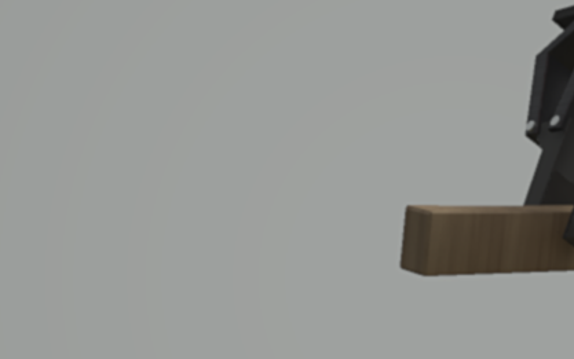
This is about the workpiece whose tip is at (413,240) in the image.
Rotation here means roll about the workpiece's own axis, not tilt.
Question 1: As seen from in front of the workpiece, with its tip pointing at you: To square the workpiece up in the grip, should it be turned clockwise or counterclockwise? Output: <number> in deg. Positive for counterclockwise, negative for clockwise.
+13.9
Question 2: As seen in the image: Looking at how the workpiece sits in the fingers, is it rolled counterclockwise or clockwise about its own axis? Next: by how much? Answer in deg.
13.9 deg clockwise
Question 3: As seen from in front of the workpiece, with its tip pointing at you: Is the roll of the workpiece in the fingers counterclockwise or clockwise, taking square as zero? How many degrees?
13.9 deg clockwise
